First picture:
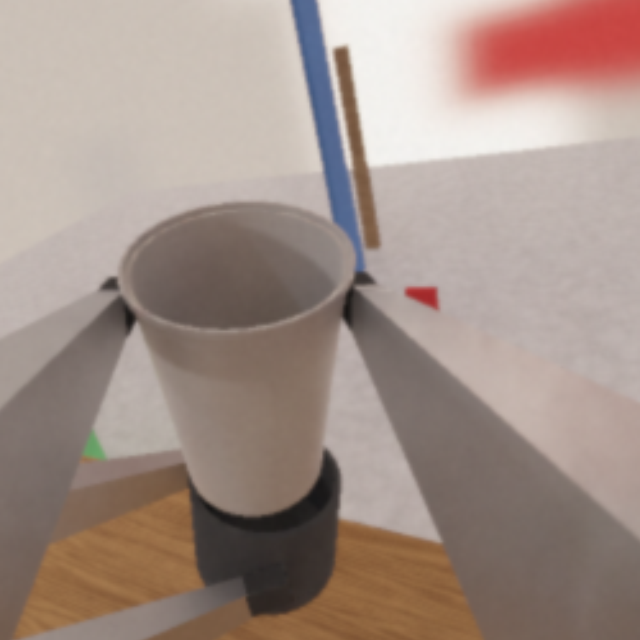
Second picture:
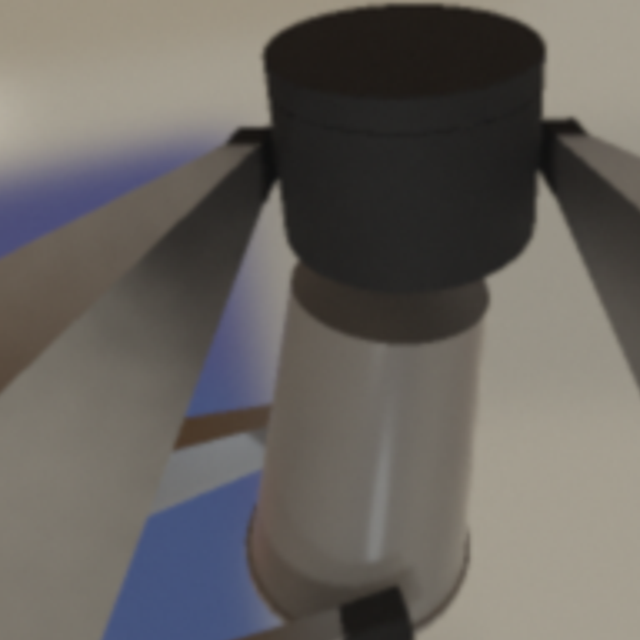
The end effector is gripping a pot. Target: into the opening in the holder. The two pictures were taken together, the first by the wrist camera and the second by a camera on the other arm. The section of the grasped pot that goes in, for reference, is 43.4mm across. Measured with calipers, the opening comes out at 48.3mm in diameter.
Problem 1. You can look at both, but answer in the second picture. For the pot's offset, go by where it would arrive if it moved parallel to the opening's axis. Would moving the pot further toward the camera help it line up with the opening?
No

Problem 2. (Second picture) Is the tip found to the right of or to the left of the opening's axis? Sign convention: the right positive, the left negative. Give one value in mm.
-4.7

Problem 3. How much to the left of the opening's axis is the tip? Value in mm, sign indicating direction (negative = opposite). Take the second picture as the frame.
4.7

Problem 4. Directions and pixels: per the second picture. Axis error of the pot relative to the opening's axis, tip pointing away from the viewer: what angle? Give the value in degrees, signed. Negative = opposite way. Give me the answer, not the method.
4.7

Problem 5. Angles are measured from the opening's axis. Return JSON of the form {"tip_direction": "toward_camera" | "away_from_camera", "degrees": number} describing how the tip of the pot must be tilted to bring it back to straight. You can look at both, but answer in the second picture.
{"tip_direction": "toward_camera", "degrees": 4.7}
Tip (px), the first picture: (254, 455)
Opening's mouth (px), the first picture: (264, 475)
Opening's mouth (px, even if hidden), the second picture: (410, 215)
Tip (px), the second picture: (391, 282)
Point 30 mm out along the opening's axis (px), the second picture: (413, 324)
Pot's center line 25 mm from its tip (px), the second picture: (380, 374)
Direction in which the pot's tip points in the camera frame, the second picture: [0.13, -0.91, -0.39]
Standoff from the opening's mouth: 14.2 mm
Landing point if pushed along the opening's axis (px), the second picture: (388, 228)
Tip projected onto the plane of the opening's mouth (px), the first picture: (255, 487)

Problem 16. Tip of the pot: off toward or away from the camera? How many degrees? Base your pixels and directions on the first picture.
Away, 9.3°

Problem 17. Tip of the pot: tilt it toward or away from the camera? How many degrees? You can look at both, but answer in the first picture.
Toward, 9.3°

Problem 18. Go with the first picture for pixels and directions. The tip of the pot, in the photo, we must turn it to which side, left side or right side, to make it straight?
left

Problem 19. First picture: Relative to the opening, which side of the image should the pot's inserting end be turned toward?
Left
